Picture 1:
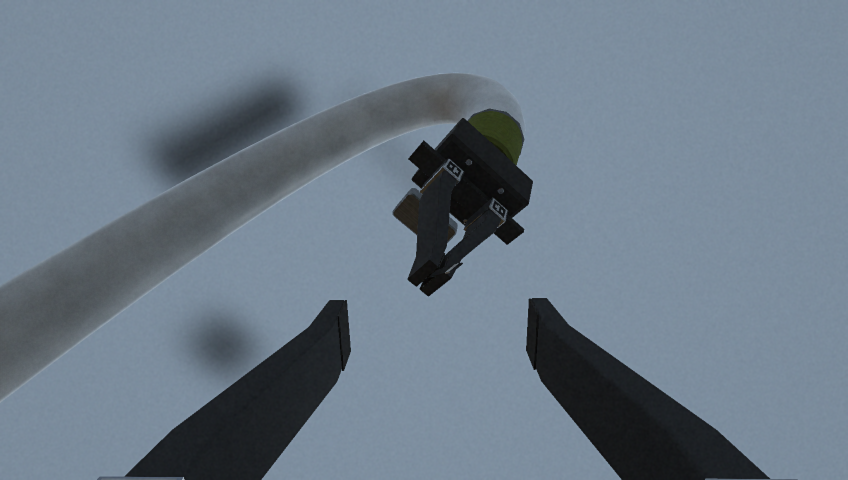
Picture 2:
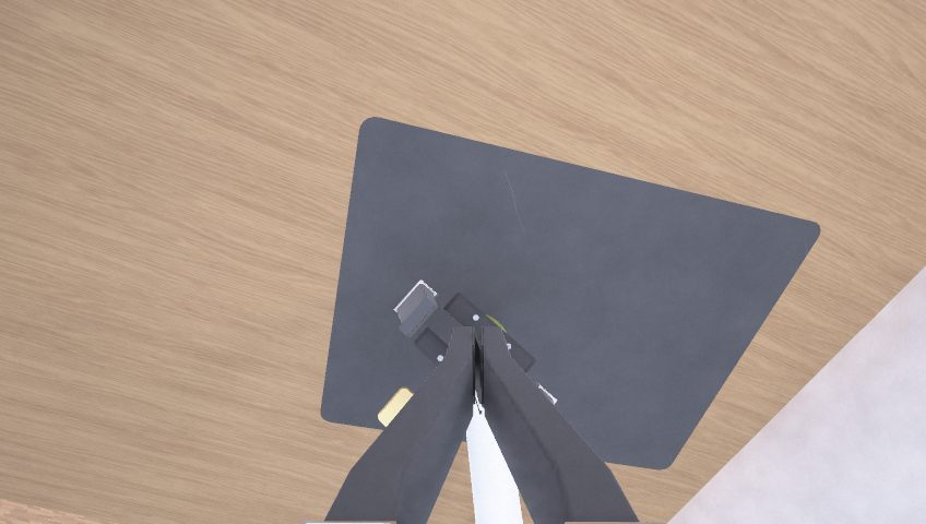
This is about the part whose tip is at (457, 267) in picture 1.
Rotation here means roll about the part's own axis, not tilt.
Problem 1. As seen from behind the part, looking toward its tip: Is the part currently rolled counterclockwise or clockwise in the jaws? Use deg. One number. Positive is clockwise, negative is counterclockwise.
-15
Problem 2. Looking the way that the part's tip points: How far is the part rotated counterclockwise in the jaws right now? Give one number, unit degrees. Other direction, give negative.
+15
